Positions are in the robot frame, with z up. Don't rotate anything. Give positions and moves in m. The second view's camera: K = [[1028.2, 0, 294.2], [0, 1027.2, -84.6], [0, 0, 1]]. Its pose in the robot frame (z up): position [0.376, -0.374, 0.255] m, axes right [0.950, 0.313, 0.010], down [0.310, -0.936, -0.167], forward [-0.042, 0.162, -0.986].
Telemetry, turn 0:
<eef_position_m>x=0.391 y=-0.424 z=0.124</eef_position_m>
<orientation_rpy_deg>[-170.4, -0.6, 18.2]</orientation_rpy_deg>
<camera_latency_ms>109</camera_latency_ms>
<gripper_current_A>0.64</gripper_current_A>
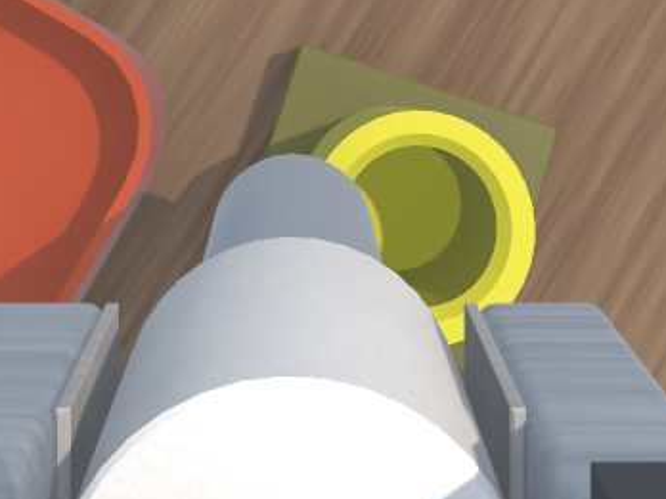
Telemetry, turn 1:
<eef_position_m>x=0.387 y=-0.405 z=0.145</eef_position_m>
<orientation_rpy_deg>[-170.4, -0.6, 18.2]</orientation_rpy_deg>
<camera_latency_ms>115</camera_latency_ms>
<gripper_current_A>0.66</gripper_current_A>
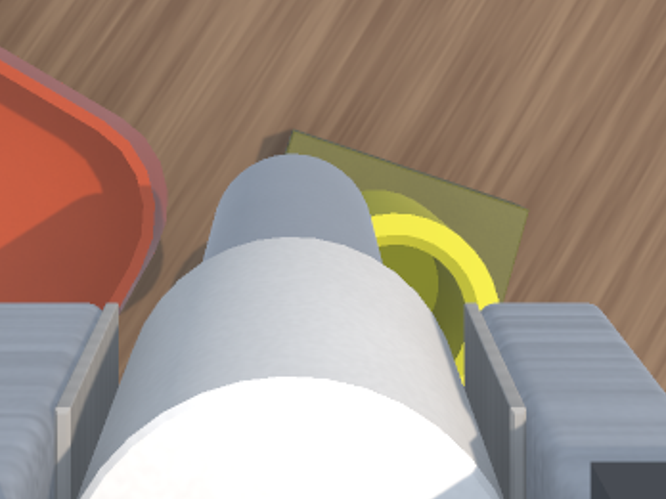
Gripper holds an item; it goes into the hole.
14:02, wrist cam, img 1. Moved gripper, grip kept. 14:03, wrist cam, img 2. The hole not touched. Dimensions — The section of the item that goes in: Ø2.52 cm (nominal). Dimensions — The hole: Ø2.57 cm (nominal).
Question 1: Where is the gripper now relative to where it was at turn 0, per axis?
x=-0.004 y=0.019 z=0.021
